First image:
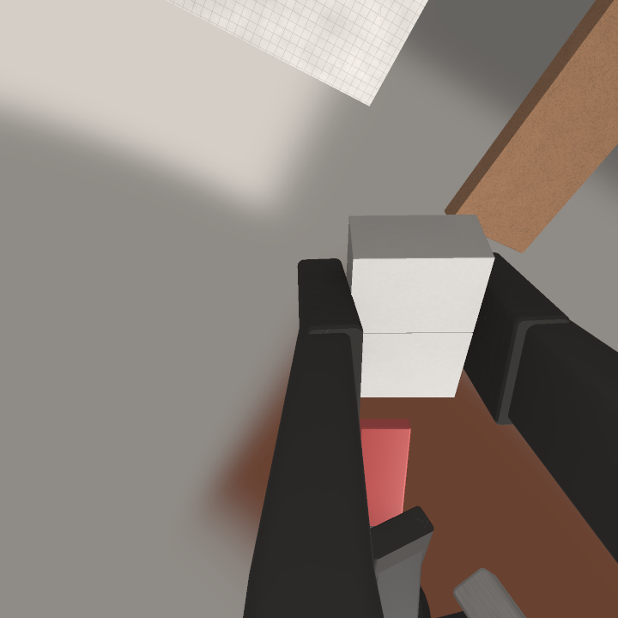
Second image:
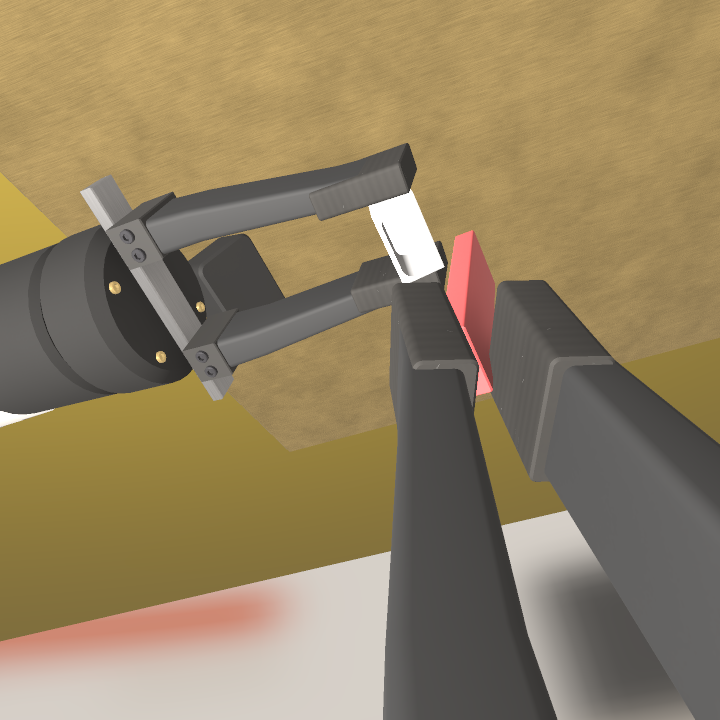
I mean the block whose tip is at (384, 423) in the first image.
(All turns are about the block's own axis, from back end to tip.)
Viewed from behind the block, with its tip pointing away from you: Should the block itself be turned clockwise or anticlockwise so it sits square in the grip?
Clockwise
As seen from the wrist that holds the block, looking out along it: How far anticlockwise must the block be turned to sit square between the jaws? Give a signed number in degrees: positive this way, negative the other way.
-27
